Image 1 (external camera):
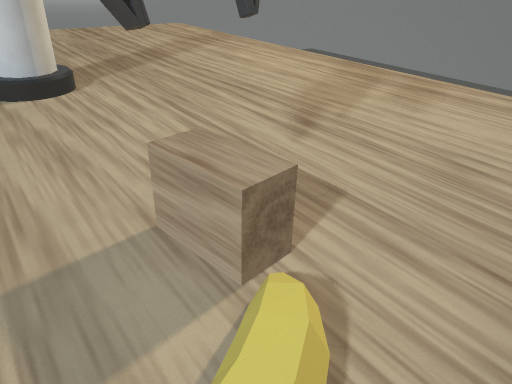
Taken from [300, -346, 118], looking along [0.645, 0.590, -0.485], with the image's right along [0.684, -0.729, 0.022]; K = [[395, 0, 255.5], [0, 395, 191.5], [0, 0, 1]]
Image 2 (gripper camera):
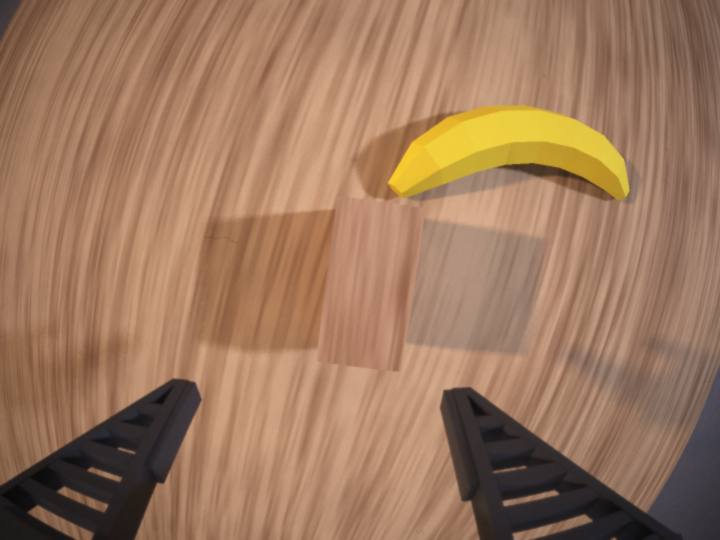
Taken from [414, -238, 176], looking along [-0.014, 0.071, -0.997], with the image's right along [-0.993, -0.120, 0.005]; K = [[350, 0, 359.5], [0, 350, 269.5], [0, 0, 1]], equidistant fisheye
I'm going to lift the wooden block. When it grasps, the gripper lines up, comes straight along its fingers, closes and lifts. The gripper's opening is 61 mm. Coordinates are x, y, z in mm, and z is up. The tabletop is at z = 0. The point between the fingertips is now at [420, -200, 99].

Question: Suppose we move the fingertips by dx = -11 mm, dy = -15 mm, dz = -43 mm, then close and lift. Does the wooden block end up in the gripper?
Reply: No.
